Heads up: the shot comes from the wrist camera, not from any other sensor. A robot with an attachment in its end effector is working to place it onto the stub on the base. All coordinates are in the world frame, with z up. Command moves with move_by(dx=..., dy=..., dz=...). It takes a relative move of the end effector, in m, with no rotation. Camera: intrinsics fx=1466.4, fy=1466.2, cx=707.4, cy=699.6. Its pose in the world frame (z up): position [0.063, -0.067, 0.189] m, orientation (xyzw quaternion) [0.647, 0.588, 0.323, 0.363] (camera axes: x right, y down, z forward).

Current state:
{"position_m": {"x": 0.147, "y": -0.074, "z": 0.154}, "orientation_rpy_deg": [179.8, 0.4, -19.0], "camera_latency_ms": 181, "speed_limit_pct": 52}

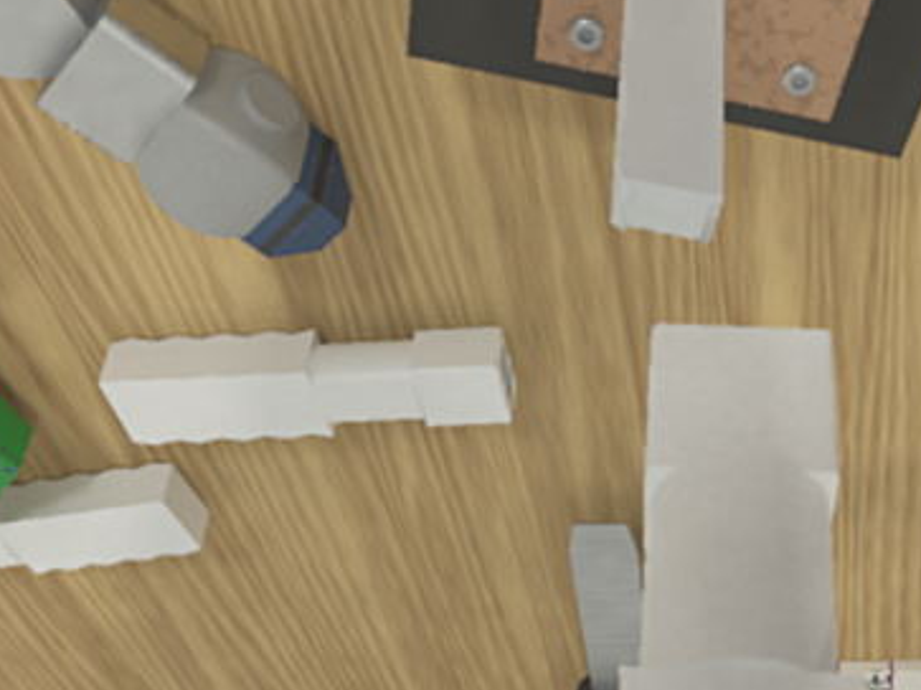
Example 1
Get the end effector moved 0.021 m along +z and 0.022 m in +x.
move_by(dx=0.022, dy=0.000, dz=0.021)
